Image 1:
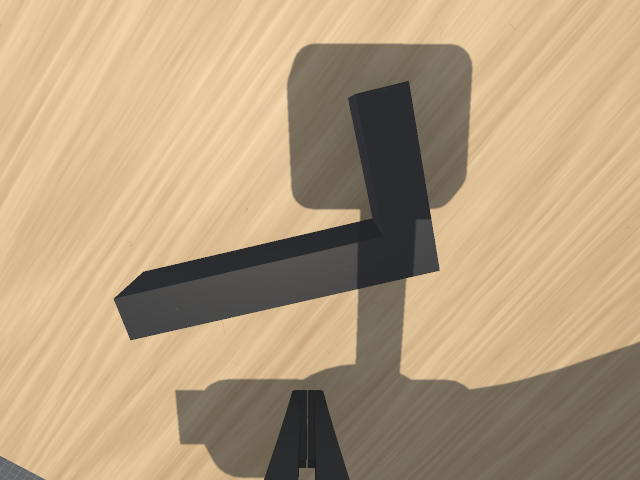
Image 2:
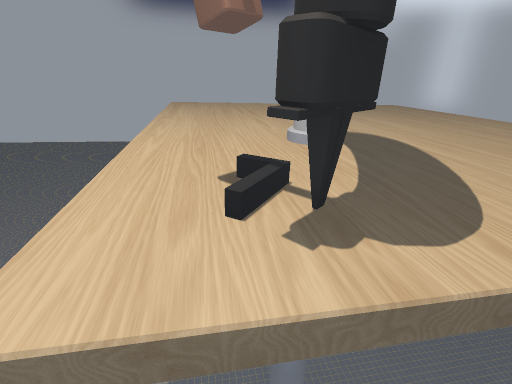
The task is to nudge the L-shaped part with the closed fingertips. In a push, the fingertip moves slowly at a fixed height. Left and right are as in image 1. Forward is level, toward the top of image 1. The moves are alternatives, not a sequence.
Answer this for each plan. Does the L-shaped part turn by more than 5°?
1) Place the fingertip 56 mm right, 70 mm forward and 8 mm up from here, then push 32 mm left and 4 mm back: No
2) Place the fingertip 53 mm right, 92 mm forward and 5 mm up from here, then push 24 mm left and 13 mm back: No
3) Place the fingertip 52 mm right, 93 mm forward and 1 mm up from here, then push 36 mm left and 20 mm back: No
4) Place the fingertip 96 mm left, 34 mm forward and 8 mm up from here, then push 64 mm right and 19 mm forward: No
